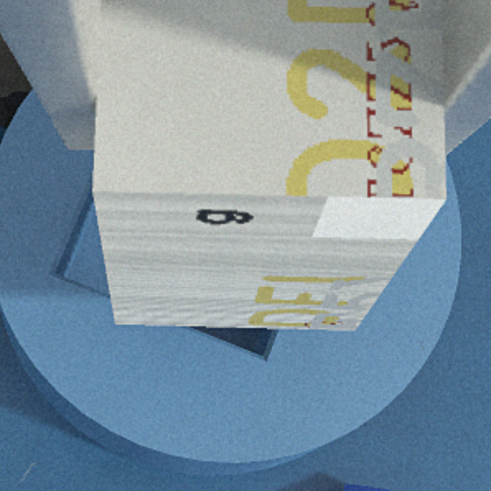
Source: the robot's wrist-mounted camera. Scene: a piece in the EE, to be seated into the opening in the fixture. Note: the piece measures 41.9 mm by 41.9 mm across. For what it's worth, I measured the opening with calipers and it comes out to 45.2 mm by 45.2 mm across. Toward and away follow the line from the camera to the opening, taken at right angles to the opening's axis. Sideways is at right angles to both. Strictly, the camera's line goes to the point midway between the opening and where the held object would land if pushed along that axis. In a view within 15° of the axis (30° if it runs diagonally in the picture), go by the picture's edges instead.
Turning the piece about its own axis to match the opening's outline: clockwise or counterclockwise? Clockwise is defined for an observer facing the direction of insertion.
clockwise

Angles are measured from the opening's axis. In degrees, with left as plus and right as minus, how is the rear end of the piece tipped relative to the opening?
+6°

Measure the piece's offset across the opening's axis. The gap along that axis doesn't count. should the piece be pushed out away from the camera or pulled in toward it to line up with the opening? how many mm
pushed out away from the camera, 7.1 mm

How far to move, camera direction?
7.1 mm away from the camera.

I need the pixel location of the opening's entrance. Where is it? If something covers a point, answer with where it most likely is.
[199, 214]

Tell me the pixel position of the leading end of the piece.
[236, 214]

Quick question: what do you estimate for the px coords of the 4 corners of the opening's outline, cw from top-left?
[137, 78], [338, 159], [263, 355], [54, 271]

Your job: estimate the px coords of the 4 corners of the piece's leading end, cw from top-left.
[124, 103], [353, 108], [355, 330], [115, 324]

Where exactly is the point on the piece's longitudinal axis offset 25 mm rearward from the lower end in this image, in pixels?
[247, 153]

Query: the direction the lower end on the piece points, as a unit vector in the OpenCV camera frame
[0.02, 0.20, 0.98]

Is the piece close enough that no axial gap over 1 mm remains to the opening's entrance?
no

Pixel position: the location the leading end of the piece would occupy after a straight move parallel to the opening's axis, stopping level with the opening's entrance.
[216, 257]

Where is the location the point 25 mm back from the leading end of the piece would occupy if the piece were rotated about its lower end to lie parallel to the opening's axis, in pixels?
[263, 158]
